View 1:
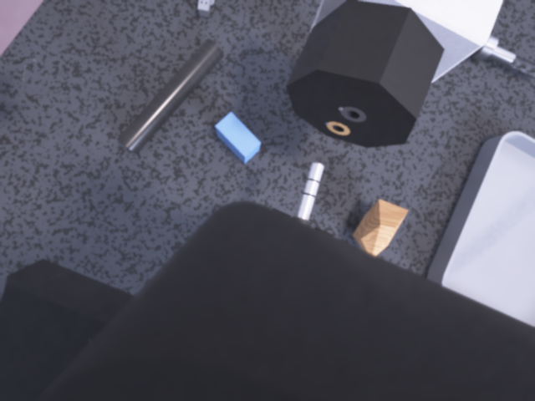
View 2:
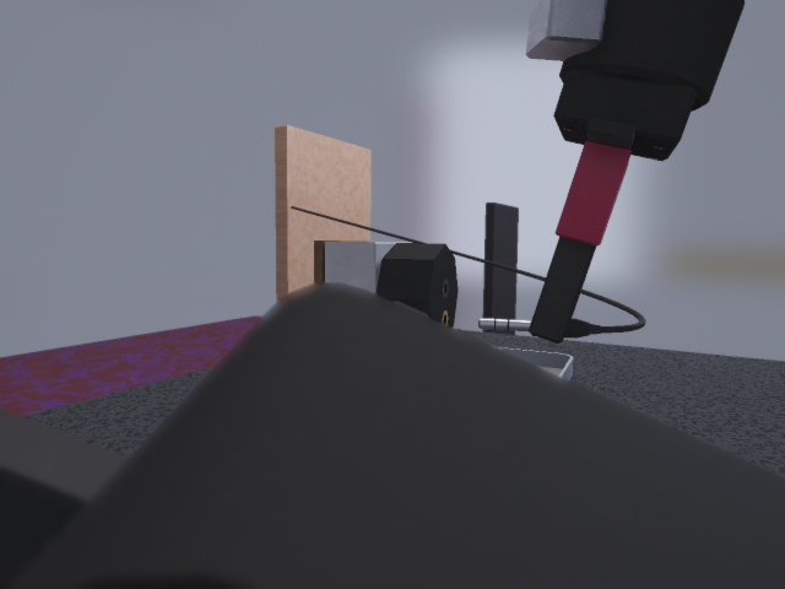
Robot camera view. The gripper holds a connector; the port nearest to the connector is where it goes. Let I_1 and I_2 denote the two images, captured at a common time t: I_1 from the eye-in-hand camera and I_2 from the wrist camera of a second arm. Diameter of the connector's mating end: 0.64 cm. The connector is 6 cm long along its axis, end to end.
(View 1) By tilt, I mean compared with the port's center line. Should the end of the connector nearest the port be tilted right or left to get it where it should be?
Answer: right
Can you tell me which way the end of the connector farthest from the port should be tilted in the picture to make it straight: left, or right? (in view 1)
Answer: Left
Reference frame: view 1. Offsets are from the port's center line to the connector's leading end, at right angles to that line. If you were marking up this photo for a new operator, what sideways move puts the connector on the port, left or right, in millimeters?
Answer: Right, 2.4 mm
